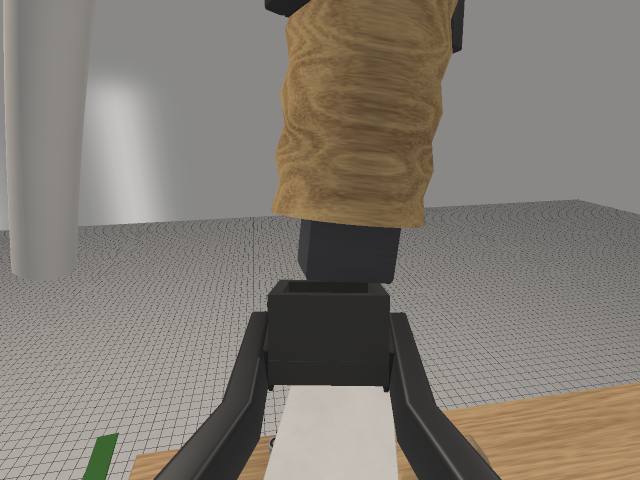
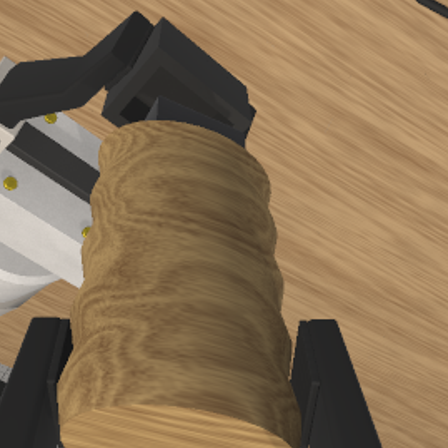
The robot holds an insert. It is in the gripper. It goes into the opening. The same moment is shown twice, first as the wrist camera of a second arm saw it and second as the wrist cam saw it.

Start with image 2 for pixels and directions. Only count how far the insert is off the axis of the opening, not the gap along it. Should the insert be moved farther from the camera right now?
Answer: No
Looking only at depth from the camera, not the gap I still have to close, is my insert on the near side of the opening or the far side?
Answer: It's on the far side.
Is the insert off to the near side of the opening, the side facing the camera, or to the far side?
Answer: far
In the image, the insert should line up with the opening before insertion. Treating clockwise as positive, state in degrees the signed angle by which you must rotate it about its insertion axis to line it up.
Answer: +13°
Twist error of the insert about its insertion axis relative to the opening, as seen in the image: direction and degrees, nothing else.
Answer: counterclockwise 13°
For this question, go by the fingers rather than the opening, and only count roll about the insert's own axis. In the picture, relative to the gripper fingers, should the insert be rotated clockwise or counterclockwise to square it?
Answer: It should be rotated counterclockwise.
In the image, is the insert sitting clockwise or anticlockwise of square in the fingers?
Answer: clockwise
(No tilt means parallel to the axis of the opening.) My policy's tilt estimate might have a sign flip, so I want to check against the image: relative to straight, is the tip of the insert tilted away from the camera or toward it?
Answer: The tip is tilted toward the camera.
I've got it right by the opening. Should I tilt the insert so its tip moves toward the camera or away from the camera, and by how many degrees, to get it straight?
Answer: Tip away from the camera, 9°
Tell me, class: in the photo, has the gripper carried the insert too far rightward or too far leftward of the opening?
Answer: It has carried it too far rightward.
